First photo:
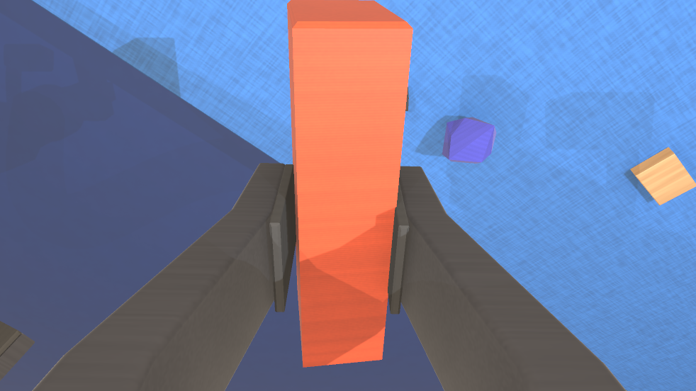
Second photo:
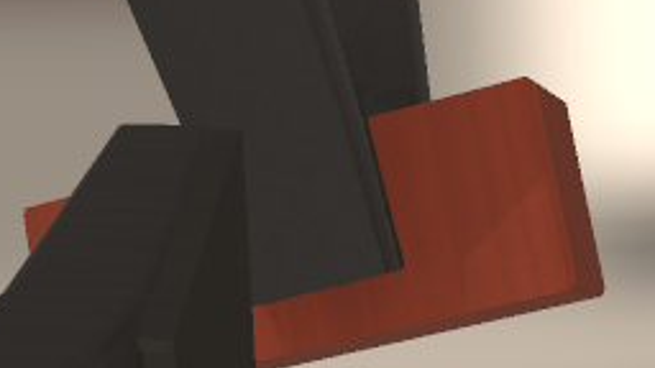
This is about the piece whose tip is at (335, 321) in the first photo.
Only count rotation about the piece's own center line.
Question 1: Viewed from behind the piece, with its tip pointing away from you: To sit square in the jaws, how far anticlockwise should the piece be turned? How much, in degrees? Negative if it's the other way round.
-8
